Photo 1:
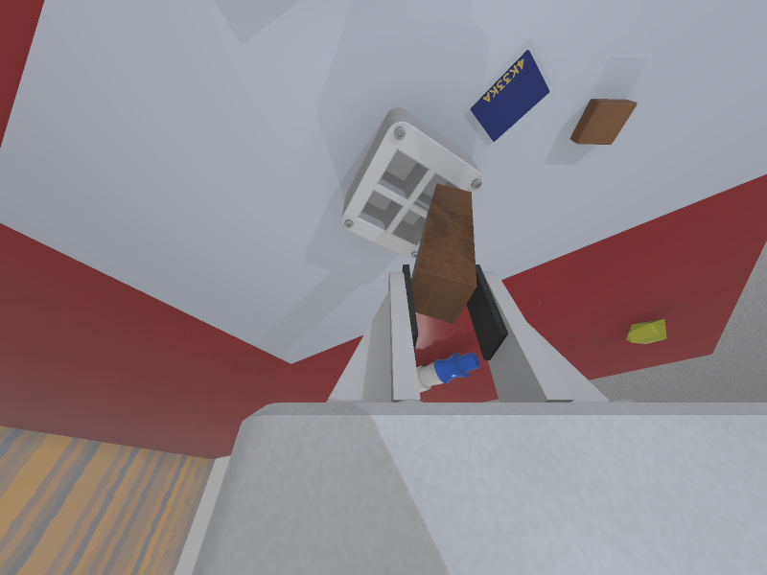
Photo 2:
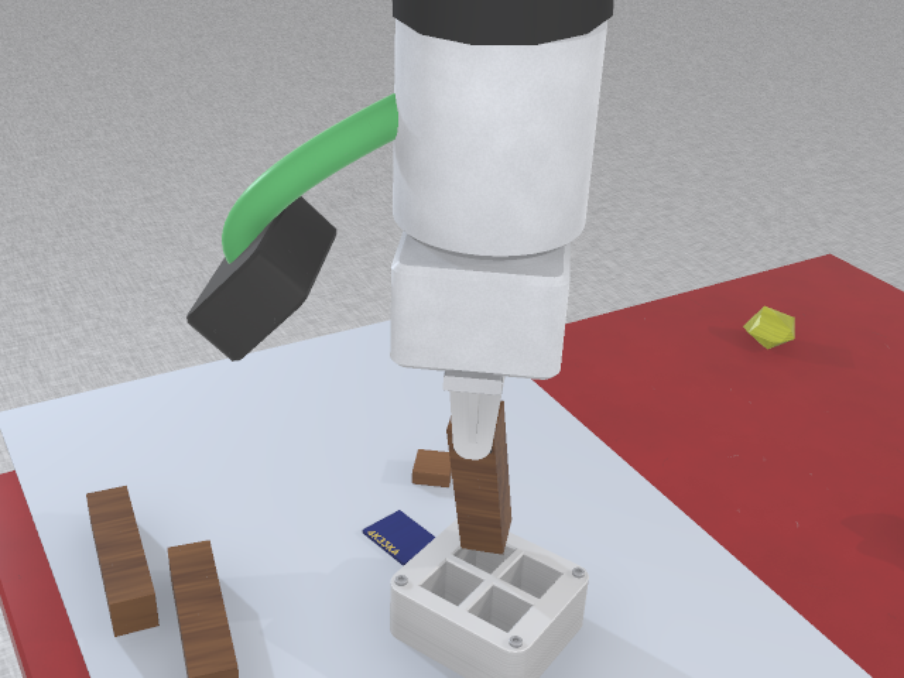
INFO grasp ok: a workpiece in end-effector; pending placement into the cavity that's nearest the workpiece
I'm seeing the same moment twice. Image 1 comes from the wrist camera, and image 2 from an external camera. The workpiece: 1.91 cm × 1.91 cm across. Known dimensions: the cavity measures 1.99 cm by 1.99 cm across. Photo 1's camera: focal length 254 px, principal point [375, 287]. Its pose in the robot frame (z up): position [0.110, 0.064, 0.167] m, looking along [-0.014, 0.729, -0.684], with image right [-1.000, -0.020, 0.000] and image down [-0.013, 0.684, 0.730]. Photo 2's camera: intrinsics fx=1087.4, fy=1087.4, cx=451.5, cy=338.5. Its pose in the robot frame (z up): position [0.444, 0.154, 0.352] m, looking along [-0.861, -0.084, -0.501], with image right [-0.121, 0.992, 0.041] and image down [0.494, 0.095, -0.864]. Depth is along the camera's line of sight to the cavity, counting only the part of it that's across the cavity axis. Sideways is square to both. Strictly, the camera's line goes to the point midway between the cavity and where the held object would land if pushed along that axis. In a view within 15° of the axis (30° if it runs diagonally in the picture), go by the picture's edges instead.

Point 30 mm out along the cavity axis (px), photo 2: [487, 497]
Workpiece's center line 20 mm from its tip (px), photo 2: [484, 506]
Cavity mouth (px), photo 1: [438, 198]
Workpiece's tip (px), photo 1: [447, 204]

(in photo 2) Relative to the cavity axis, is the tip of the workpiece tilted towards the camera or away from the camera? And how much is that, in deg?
14.5° away

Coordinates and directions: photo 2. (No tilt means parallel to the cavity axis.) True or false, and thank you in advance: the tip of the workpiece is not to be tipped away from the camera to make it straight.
True

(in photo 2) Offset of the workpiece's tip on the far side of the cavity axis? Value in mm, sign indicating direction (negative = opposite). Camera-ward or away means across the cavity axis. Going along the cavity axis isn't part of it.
4.5

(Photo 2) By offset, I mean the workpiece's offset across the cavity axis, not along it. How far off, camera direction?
4.5 mm too far from the camera.
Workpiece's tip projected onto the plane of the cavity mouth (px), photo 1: [445, 198]
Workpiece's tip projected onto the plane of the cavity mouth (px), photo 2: [485, 544]

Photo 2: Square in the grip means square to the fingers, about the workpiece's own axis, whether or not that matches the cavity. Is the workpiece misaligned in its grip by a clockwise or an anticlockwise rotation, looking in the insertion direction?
Clockwise

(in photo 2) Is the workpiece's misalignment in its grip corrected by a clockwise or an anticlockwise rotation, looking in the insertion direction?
Anticlockwise
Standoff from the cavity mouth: 6.0 mm

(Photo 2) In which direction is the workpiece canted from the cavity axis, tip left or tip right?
Right

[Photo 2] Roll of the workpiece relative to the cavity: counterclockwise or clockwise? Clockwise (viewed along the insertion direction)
Counterclockwise
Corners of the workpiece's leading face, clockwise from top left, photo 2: [470, 513], [511, 519], [503, 554], [461, 548]

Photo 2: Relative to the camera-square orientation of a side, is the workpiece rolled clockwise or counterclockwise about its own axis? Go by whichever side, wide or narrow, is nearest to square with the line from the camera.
Clockwise
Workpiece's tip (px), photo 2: [486, 534]
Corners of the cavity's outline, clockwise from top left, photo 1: [435, 174], [463, 191], [440, 218], [414, 204]
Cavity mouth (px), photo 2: [484, 551]
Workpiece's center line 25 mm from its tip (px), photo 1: [445, 224]
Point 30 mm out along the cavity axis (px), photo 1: [448, 227]

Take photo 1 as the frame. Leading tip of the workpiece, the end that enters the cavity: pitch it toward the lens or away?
Toward the lens

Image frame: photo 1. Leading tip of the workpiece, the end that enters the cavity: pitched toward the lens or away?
Away
